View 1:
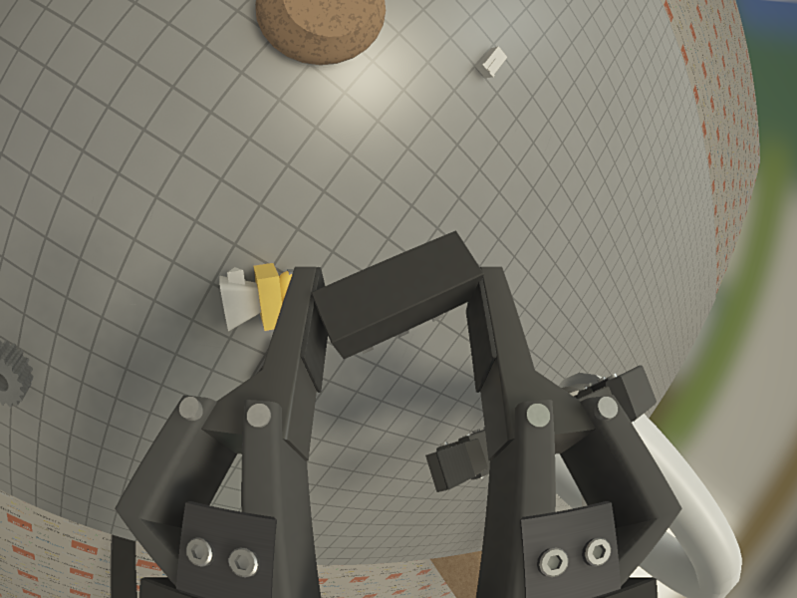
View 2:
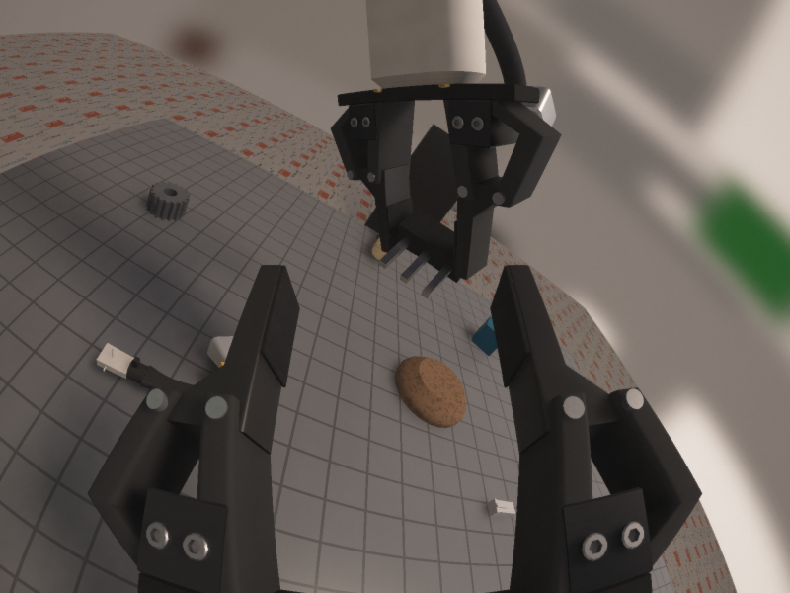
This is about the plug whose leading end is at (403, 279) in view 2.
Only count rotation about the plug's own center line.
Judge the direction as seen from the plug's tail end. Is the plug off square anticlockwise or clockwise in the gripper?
anticlockwise
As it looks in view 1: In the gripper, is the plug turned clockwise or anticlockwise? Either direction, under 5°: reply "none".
anticlockwise
